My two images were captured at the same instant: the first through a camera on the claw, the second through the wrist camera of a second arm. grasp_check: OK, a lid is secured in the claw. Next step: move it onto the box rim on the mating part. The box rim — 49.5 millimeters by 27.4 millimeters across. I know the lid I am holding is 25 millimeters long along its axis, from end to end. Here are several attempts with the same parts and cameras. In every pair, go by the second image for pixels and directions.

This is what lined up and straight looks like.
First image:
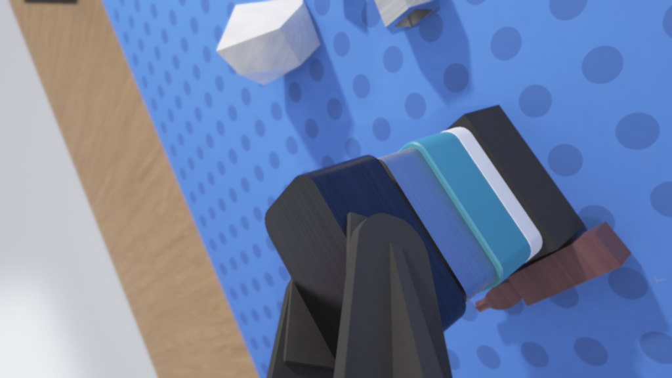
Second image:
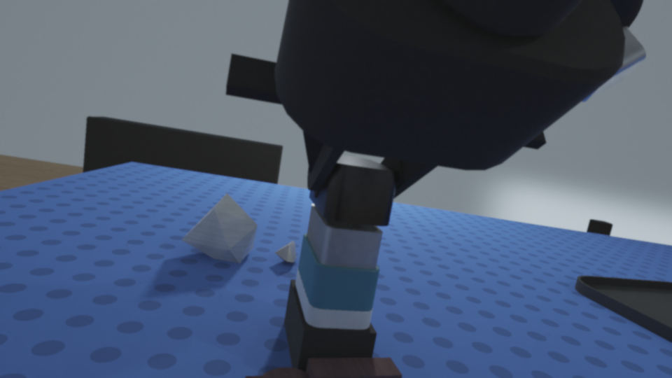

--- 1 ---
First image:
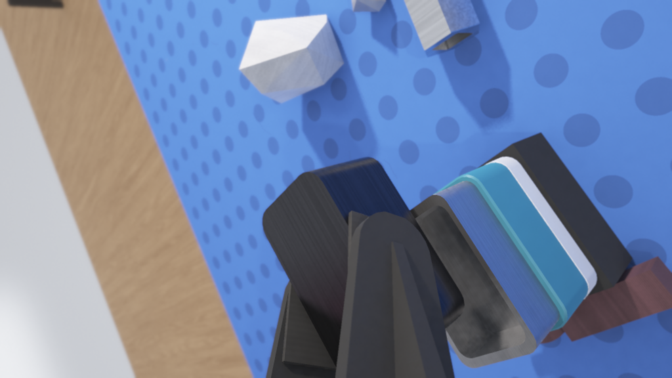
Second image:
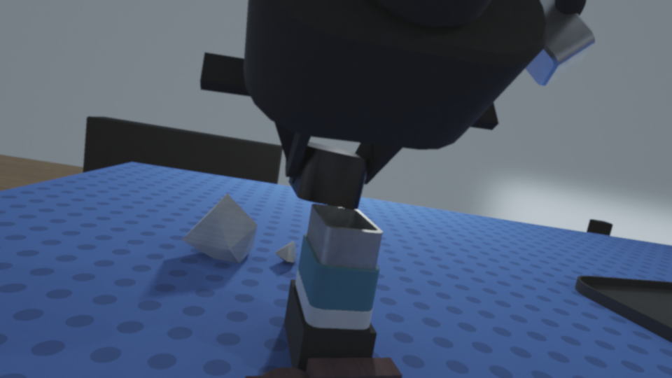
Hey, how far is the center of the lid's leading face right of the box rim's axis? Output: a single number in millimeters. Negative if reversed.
-14.2
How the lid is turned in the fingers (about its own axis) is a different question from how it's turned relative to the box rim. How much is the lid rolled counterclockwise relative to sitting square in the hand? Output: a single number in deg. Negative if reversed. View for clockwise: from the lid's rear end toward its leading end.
0
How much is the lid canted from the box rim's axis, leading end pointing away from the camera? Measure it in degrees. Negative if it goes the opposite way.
-1
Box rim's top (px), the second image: [344, 216]
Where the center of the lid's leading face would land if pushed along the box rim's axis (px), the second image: [318, 206]

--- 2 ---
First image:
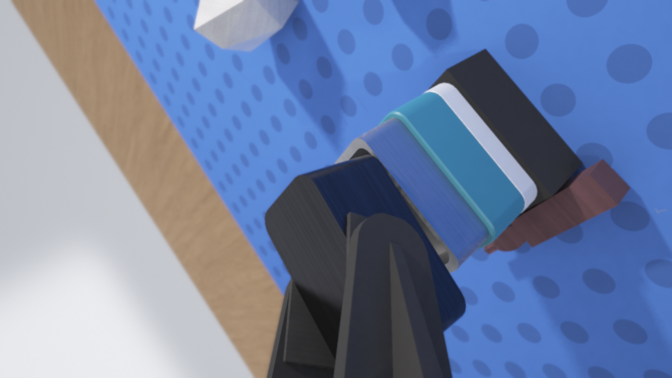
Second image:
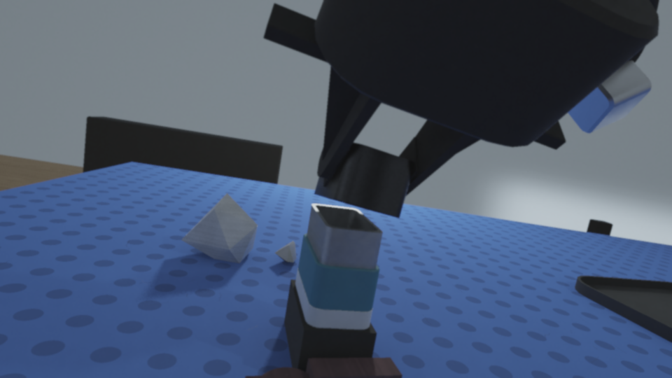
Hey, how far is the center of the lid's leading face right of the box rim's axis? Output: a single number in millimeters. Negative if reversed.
3.2
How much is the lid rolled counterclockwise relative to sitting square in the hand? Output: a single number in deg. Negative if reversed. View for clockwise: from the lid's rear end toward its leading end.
0
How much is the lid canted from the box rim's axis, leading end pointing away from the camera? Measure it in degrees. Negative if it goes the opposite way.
-11
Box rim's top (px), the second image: [344, 216]
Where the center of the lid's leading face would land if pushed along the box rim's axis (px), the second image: [350, 221]

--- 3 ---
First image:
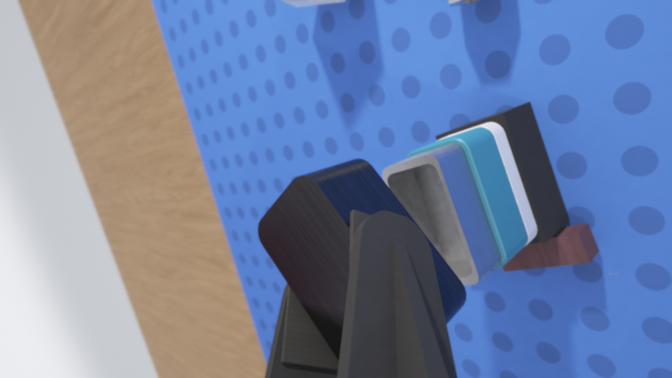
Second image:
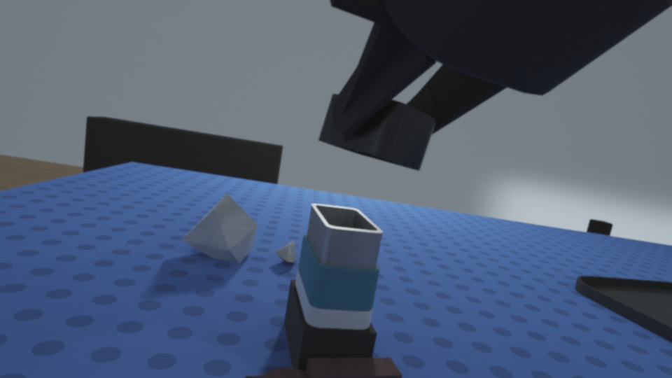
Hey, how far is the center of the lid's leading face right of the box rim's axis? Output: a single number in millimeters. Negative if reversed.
5.6
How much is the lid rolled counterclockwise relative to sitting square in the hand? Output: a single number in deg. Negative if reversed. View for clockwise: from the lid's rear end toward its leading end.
4
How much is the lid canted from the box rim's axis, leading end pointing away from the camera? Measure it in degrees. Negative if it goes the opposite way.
-5
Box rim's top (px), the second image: [344, 216]
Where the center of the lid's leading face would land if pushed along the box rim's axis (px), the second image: [355, 216]
